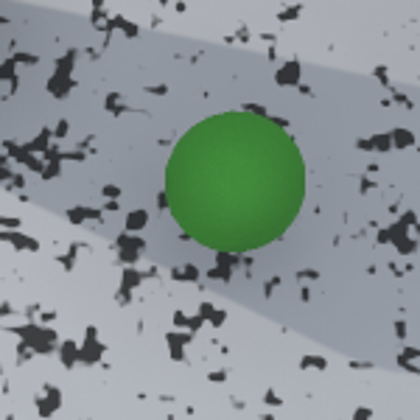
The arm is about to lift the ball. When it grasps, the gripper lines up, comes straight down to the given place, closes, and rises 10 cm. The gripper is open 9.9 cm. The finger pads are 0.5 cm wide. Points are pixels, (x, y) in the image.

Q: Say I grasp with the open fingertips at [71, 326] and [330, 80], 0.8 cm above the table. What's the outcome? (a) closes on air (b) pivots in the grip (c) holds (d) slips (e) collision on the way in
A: c
